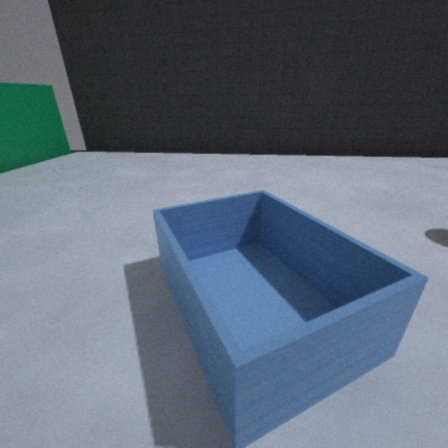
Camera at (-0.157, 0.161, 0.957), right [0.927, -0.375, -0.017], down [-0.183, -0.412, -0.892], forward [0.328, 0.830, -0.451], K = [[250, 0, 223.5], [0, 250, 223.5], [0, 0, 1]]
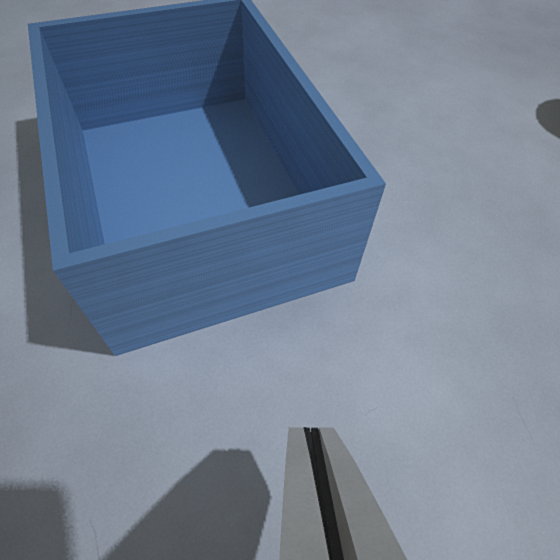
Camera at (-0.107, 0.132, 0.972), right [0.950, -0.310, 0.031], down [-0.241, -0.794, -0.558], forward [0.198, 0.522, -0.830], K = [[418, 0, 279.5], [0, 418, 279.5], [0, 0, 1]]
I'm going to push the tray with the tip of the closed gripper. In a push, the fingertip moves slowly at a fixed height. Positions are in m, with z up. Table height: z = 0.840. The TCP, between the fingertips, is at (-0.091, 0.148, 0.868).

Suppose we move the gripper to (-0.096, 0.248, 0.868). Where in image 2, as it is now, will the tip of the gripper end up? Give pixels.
(199, 175)

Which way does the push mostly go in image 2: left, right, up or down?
up

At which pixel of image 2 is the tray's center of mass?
(192, 163)

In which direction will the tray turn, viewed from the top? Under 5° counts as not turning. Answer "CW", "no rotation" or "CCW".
no rotation

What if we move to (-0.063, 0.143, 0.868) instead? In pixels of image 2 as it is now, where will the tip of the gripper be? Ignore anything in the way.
(428, 436)

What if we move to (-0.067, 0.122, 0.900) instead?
(539, 532)

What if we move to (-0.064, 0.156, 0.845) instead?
(376, 415)
